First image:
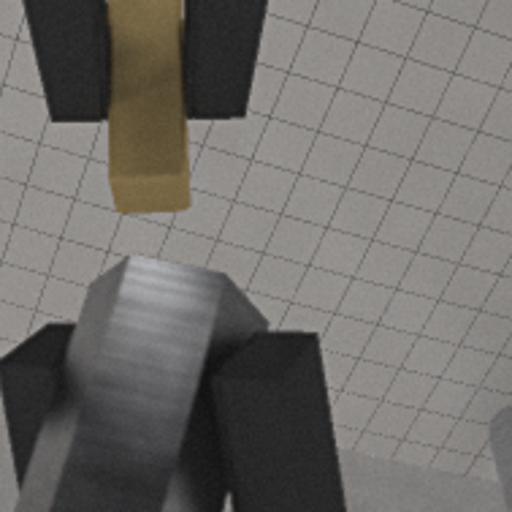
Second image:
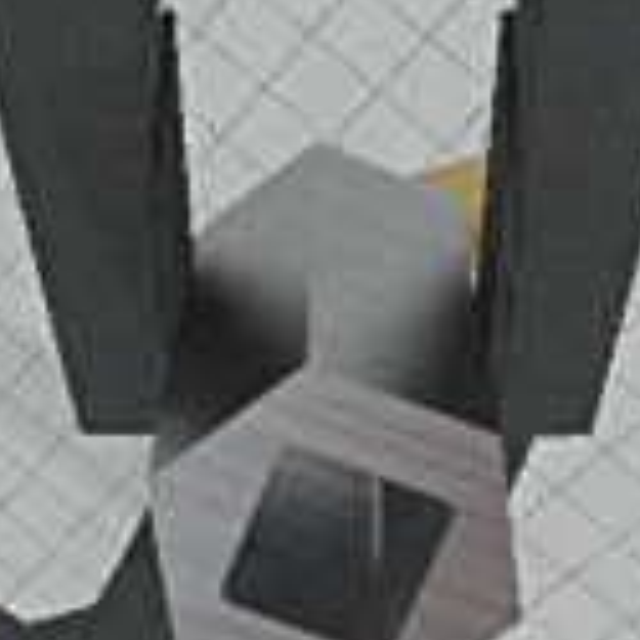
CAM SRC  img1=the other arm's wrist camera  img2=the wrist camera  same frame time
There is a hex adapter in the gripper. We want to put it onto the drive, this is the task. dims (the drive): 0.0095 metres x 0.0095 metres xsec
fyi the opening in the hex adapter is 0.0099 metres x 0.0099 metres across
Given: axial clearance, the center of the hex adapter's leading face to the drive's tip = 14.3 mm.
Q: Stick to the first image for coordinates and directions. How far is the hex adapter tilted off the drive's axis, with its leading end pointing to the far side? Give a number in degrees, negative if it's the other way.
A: 6

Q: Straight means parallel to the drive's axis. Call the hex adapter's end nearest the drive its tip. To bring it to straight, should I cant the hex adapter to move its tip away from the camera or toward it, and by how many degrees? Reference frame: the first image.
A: Tip toward the camera, 6°

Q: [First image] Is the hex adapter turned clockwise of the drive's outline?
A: Yes.

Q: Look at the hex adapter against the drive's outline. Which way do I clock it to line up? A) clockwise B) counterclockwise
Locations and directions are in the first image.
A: B

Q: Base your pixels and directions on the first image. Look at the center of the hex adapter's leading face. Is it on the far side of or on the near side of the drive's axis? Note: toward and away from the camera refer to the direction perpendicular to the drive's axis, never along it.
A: Near side
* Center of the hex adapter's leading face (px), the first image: (179, 301)
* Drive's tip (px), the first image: (150, 199)
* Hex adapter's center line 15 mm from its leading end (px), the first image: (146, 417)
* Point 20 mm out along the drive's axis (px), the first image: (154, 354)
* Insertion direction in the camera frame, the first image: [-0.03, -0.83, 0.56]
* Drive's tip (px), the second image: (422, 257)
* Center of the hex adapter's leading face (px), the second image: (337, 284)
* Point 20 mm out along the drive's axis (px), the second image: (371, 283)
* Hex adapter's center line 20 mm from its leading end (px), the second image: (336, 382)
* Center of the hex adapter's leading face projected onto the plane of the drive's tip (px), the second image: (375, 265)
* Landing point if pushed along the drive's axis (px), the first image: (175, 190)
